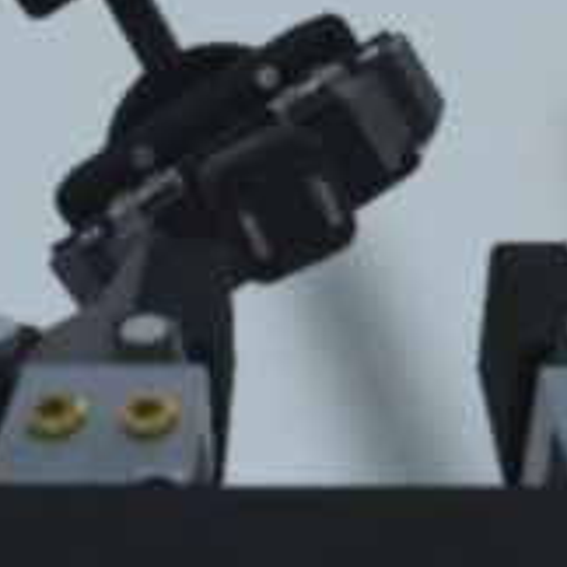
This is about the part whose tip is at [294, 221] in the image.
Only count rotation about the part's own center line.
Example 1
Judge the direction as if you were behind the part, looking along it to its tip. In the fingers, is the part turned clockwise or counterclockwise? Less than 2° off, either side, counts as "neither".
Counterclockwise
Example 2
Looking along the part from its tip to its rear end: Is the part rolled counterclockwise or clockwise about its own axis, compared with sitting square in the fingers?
Clockwise
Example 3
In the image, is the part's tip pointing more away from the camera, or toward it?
Toward
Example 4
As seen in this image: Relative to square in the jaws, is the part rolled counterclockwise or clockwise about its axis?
Clockwise
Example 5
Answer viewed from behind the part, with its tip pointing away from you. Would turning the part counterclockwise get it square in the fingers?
No
